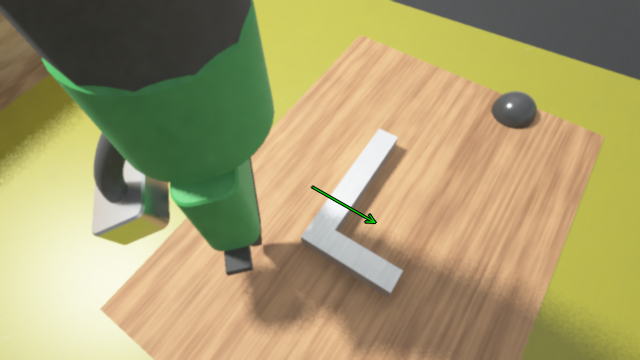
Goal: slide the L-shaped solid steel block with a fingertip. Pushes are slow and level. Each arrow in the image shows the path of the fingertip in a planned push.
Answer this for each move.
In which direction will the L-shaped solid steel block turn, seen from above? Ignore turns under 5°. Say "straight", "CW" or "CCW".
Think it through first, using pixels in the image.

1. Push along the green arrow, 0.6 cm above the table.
Center of mass: (354, 210)
Path: (312, 187) to (374, 222)
The line of the push goes through the center of mass.
That leaves almost no lever to turn it.
Answer: straight
